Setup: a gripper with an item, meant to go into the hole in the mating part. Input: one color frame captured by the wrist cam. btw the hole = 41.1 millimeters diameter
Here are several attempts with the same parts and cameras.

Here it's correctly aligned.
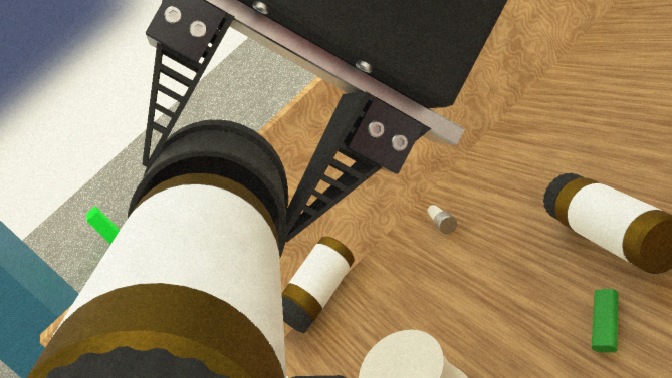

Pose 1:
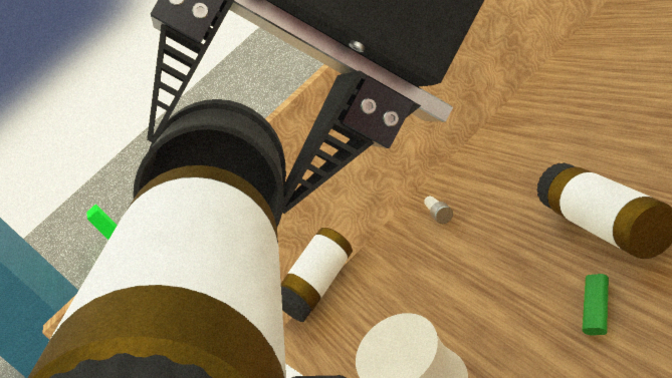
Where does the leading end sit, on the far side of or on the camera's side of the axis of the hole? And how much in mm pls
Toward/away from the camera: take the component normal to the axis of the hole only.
2.5 mm to the far side

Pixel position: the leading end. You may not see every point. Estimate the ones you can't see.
(200, 236)

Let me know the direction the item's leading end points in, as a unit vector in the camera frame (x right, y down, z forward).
[0.04, -0.21, 0.98]

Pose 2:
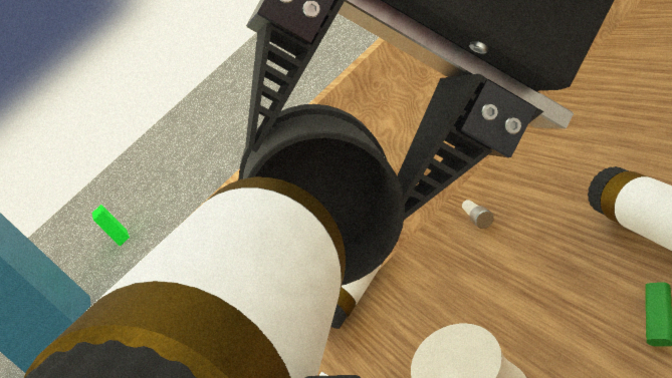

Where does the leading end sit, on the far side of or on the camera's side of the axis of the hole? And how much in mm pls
3.8 mm to the far side

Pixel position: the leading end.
(267, 250)

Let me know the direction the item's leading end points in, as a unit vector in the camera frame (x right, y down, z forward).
[0.29, -0.16, 0.94]

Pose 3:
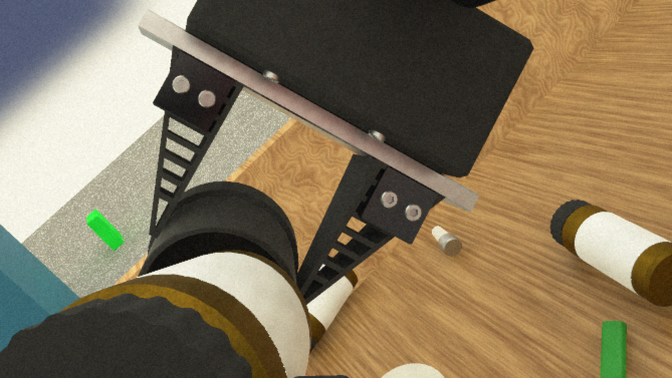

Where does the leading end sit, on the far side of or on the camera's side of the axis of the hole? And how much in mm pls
1.3 mm to the far side

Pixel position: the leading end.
(234, 328)

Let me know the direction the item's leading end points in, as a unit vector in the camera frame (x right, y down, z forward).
[0.17, 0.17, 0.97]

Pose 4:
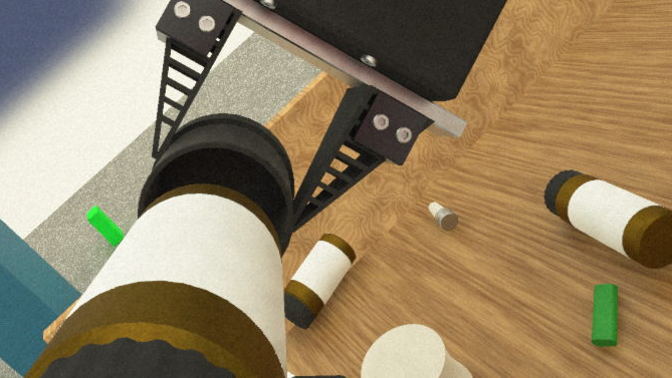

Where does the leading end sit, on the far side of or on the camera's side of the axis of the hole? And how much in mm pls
4.6 mm to the far side

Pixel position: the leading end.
(205, 256)

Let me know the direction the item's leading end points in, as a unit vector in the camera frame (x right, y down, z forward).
[0.06, -0.12, 0.99]

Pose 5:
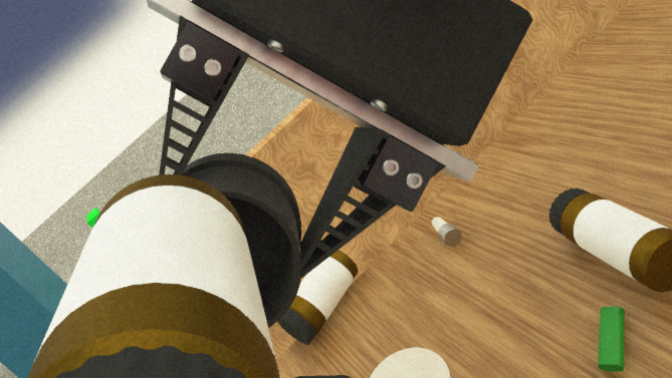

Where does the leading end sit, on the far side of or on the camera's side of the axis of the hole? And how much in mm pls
6.7 mm to the camera's side

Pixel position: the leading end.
(169, 246)

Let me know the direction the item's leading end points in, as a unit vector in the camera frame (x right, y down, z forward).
[-0.08, -0.17, 0.98]

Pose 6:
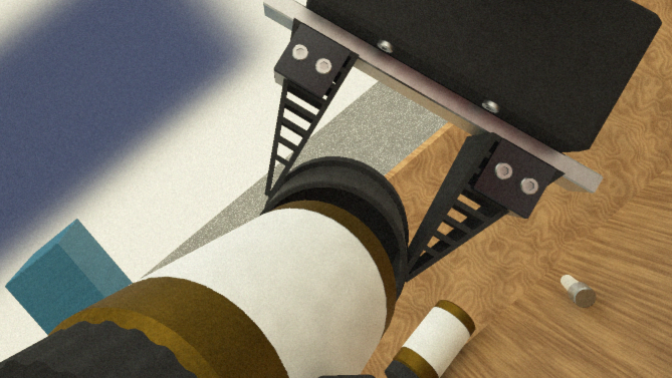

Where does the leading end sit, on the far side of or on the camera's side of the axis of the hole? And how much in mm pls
2.3 mm to the camera's side

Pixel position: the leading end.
(317, 277)

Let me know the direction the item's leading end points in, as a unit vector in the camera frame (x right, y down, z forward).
[0.47, -0.06, 0.88]

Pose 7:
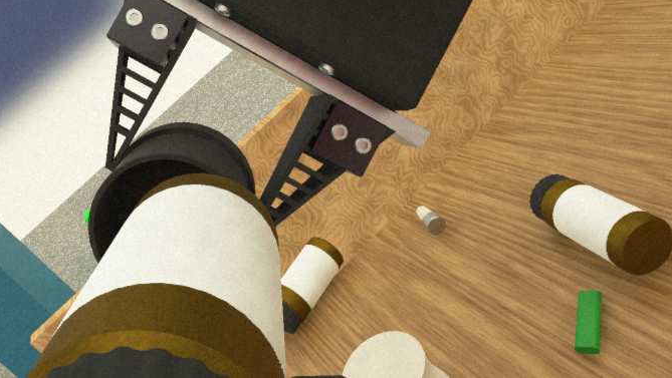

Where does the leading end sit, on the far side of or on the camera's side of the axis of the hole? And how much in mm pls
4.1 mm to the camera's side

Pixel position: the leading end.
(202, 244)

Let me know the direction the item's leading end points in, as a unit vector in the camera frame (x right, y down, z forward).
[0.04, -0.17, 0.98]
